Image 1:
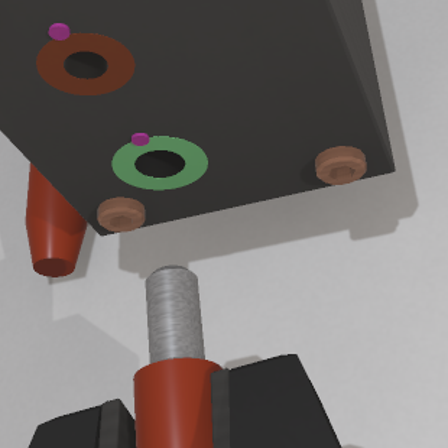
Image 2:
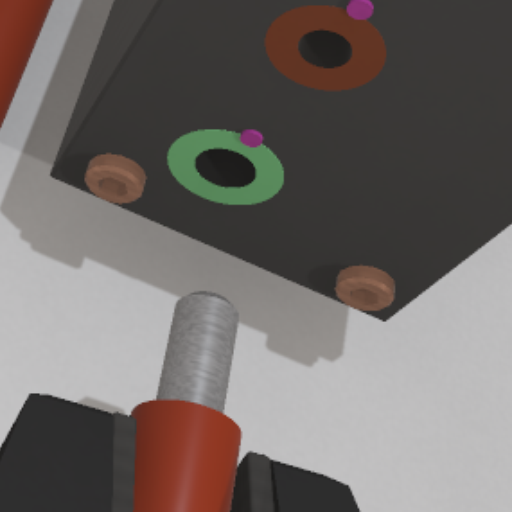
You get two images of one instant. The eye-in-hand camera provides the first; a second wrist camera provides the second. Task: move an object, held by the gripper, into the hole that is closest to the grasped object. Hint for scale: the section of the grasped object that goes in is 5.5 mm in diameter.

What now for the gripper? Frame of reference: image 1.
Swing the object's rear end 3° to the left, pivoting on its tip. Move the object 1.0 mm to the left and 0.9 mm further from the camera. Then push it straight in.
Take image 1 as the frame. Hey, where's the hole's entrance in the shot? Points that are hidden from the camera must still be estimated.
(160, 164)
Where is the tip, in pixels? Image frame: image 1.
(171, 273)
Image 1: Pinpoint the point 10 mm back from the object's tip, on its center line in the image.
(177, 365)
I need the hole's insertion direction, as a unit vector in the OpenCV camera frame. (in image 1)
[-0.02, -0.79, 0.62]
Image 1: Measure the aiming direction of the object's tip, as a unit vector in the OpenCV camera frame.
[-0.07, -0.78, 0.62]
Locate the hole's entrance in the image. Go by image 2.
(225, 168)
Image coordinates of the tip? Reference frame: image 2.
(208, 303)
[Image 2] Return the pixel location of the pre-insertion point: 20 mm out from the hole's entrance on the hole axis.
(179, 358)
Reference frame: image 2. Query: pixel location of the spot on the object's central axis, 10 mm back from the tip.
(188, 413)
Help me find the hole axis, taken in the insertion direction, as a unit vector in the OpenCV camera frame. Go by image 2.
[0.22, -0.72, 0.66]
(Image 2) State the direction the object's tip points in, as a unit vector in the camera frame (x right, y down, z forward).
[0.18, -0.74, 0.64]
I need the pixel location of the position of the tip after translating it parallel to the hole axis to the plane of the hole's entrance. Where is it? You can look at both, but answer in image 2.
(239, 171)
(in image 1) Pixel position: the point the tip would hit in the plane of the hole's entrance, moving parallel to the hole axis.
(168, 159)
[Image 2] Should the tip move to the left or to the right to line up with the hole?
Left
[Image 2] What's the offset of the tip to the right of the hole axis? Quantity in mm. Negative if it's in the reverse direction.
1.3
